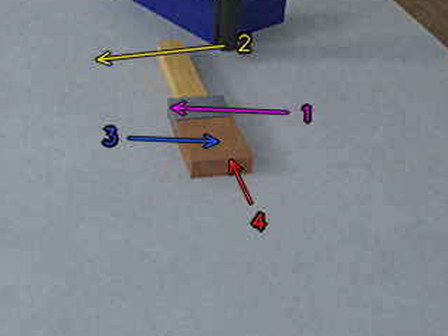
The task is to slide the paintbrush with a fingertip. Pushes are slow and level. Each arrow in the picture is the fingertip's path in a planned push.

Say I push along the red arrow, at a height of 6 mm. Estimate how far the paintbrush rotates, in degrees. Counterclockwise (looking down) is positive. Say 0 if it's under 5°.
0
